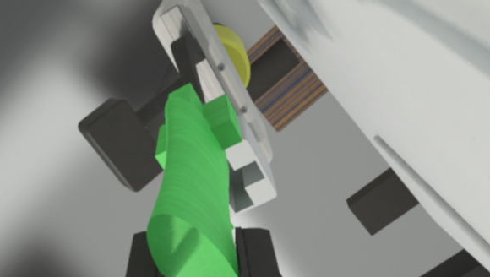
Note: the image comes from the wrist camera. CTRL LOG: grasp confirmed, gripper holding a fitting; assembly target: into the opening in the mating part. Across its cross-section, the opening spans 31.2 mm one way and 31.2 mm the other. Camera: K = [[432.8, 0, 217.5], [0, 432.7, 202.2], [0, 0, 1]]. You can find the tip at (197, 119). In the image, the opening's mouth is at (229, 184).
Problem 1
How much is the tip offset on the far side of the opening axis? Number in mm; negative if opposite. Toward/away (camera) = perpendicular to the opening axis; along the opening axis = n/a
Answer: -31.9

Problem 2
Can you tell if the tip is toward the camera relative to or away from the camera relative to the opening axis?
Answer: toward

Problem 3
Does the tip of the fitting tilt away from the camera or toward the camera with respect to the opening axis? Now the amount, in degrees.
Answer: toward, 1°

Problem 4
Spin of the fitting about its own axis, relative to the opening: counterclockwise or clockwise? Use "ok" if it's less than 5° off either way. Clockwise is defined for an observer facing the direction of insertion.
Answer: ok

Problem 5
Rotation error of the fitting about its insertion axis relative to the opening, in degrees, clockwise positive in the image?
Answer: +2

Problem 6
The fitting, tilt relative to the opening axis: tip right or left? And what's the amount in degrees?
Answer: left, 1°

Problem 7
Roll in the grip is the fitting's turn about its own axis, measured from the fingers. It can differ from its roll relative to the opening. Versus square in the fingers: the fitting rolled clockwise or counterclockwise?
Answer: counterclockwise
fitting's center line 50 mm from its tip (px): (199, 179)
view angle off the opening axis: 30°
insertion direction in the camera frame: [-0.02, -0.54, 0.84]
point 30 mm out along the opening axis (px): (232, 221)

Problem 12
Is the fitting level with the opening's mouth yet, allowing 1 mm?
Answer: yes
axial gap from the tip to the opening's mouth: 0.5 mm
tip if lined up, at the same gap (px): (229, 184)
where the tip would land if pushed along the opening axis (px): (197, 118)
